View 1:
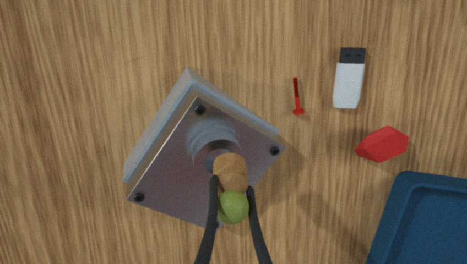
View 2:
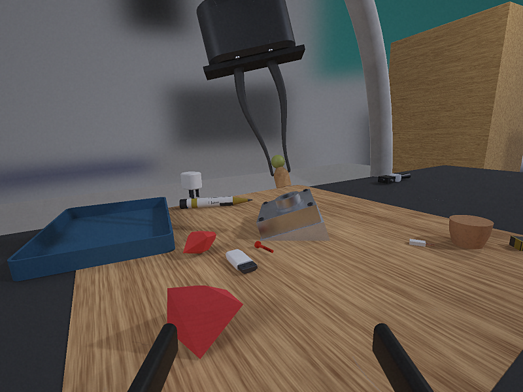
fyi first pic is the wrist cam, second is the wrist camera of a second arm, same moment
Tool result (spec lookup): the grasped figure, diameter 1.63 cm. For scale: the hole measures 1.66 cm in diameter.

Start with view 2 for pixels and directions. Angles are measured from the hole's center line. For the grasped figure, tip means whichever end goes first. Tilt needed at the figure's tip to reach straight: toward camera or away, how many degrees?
Away, 11°
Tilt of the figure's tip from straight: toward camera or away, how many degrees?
Toward, 11°
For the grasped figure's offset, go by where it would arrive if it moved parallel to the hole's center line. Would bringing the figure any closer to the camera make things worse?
Yes
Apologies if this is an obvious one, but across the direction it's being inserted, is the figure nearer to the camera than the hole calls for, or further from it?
nearer
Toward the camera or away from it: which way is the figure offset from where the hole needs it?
Toward
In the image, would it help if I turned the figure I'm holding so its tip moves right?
Yes
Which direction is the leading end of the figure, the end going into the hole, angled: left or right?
left
